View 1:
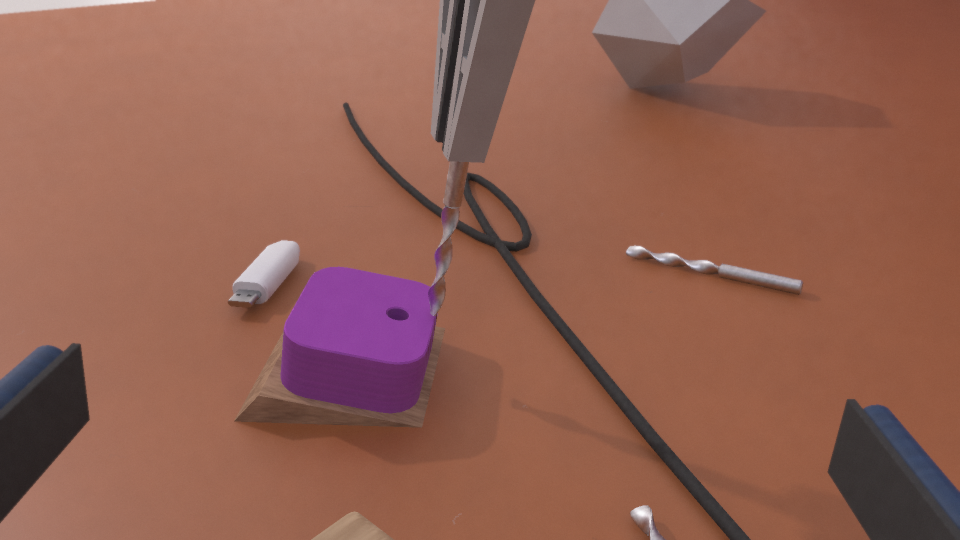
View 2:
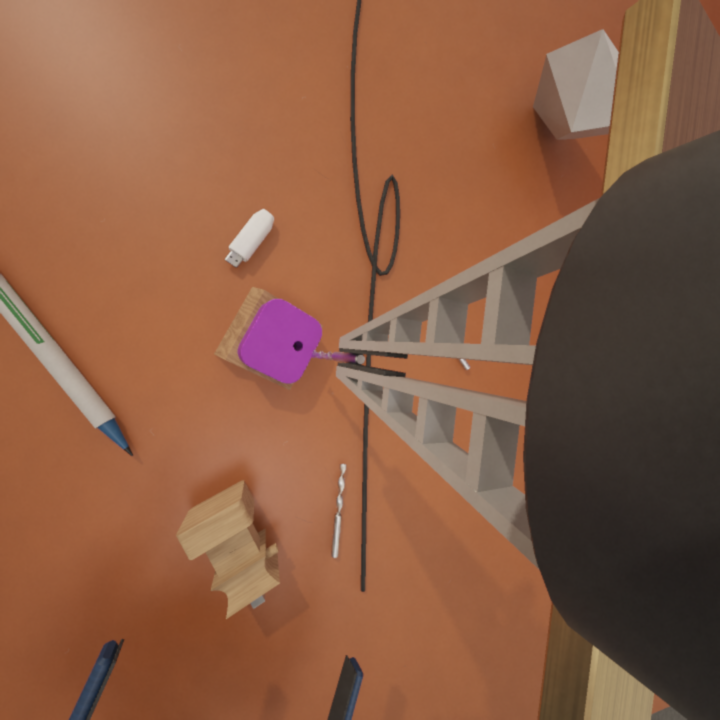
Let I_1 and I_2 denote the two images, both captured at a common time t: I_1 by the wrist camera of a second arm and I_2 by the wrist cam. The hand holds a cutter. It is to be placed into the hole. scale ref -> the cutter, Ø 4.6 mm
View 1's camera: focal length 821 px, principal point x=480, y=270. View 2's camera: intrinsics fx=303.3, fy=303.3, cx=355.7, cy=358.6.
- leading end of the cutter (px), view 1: x=433, y=311
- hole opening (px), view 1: x=398, y=313
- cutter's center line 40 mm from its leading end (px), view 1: x=457, y=173
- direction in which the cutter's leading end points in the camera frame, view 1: [-0.17, 0.86, 0.48]
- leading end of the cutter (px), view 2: x=313, y=353
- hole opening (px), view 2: x=298, y=346
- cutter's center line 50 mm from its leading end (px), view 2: x=353, y=358
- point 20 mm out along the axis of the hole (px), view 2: x=309, y=347
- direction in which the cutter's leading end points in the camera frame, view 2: [-0.46, -0.06, 0.89]
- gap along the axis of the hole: 2.8 mm
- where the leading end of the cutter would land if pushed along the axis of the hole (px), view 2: x=312, y=353
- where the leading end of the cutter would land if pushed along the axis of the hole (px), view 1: x=432, y=319
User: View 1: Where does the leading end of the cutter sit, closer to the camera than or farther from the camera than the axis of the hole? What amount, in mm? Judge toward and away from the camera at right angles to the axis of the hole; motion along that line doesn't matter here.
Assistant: closer, 0.5 mm
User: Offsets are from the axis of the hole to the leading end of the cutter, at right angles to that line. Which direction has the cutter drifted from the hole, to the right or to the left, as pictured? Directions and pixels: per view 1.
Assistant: It has drifted to the right.
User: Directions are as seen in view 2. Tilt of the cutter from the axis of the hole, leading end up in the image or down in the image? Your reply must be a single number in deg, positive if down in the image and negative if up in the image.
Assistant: 0
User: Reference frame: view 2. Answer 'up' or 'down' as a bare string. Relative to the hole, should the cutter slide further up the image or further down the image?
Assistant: up
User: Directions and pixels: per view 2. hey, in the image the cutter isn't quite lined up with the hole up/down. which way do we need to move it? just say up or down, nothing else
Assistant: up
